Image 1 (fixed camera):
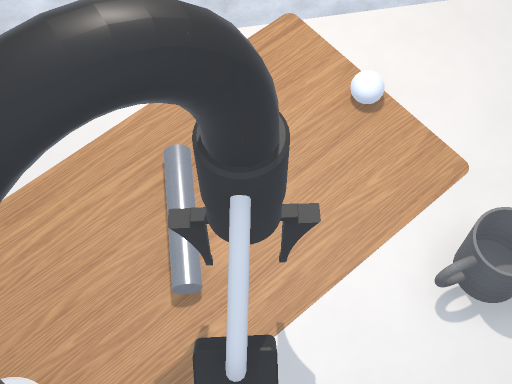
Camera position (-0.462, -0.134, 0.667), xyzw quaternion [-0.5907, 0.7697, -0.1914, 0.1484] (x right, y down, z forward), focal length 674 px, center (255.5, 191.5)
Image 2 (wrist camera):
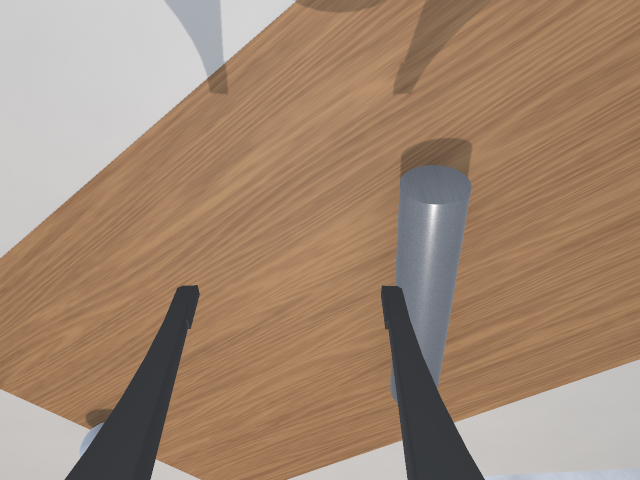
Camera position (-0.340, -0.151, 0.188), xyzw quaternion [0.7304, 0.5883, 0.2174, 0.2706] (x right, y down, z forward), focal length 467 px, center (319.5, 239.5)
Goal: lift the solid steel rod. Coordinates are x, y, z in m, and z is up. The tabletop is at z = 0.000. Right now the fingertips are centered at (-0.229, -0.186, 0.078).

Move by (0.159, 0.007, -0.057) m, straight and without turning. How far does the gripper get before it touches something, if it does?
About 0.142 m
